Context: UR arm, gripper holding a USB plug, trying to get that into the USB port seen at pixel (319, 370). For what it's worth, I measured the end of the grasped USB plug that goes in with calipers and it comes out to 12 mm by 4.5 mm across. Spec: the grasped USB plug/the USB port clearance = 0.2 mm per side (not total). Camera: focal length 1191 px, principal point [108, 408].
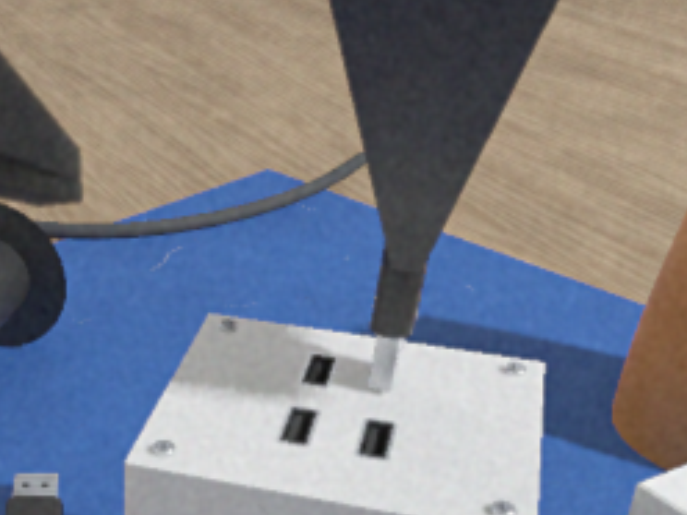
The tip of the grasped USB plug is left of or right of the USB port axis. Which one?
right

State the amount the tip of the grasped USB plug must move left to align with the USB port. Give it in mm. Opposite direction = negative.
13

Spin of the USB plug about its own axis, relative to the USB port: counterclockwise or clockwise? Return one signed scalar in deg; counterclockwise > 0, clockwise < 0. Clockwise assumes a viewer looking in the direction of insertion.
-1.5

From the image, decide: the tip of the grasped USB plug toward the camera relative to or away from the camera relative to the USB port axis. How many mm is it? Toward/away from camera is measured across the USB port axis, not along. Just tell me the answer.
toward, 1 mm

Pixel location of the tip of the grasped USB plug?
[383, 375]

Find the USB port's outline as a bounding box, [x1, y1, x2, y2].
[301, 353, 336, 387]

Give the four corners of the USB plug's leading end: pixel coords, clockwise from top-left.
[376, 359], [399, 364], [390, 392], [367, 388]

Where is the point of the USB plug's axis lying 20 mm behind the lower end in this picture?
[400, 283]

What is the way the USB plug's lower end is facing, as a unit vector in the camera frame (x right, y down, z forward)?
[-0.04, 0.85, 0.53]

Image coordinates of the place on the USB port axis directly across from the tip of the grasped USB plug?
[319, 365]

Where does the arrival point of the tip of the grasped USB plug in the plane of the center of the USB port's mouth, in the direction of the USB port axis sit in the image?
[382, 380]

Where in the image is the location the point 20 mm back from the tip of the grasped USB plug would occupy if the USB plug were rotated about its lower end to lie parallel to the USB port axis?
[396, 283]
